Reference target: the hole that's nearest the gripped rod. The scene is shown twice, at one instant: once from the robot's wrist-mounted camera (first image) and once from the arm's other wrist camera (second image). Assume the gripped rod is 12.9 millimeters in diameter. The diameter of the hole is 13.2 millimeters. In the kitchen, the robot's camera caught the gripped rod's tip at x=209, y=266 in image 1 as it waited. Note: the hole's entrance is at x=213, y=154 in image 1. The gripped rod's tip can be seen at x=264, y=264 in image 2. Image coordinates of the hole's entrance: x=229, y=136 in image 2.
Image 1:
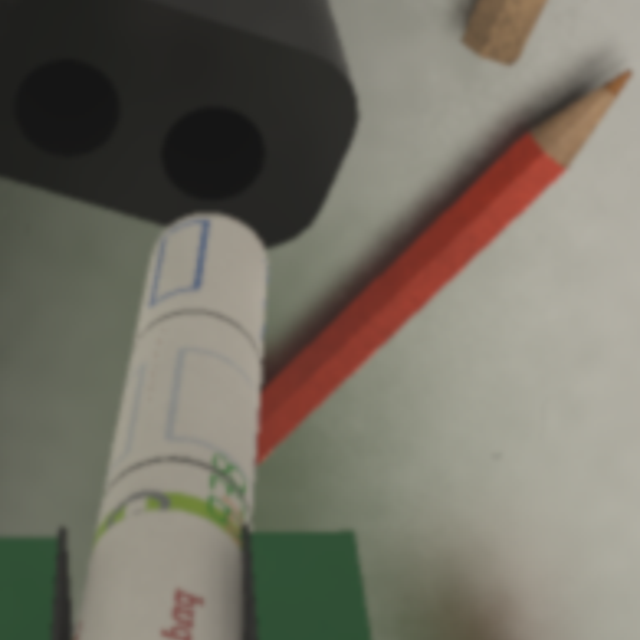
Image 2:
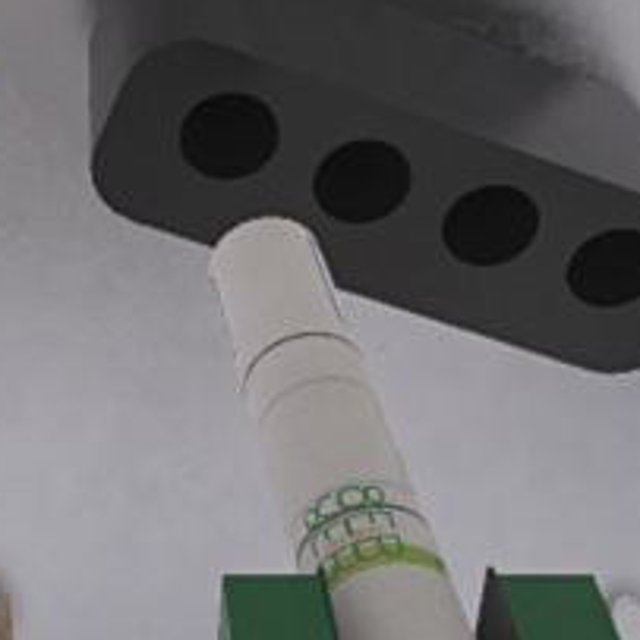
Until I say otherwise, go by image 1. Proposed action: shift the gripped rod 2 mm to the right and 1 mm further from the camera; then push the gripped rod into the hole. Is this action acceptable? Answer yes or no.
No. Swing the gripped rod's back end 6° to the right and 2° further from the camera, pivoting on its leading end. Then make that move, and guide it straight in.
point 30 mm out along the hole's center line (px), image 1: x=224, y=270
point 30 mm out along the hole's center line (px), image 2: x=249, y=259
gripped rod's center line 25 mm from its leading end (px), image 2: x=311, y=401
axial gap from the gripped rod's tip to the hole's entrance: 30 mm
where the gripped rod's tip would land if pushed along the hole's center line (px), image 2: x=242, y=140
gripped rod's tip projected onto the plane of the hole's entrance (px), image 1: x=199, y=150

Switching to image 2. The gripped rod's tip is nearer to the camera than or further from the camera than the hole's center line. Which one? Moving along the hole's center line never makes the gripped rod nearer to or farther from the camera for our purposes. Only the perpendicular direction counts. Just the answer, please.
further
